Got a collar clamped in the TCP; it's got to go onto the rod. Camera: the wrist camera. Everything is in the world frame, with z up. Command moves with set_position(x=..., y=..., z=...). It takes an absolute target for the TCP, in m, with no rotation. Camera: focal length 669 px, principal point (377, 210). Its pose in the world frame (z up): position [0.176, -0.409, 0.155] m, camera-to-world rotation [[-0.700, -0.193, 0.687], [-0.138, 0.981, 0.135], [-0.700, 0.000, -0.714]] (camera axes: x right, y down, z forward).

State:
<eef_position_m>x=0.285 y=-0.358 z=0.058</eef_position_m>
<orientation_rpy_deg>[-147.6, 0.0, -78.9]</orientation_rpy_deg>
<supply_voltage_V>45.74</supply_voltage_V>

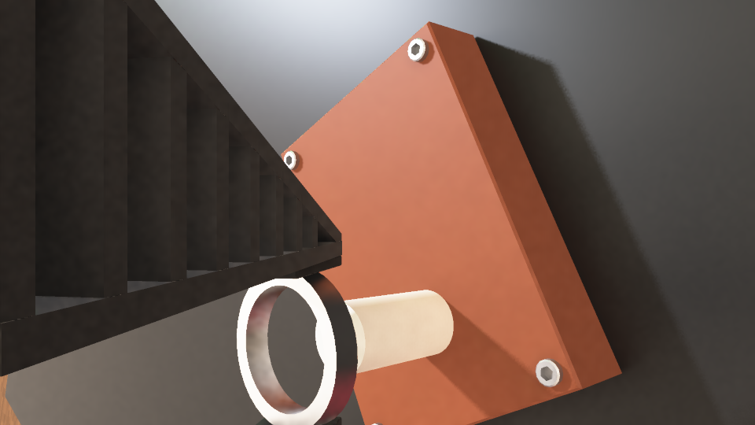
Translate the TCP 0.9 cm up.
set_position(x=0.285, y=-0.358, z=0.067)
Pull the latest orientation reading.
[-147.6, 0.0, -78.9]
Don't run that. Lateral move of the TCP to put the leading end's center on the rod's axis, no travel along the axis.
set_position(x=0.285, y=-0.358, z=0.058)
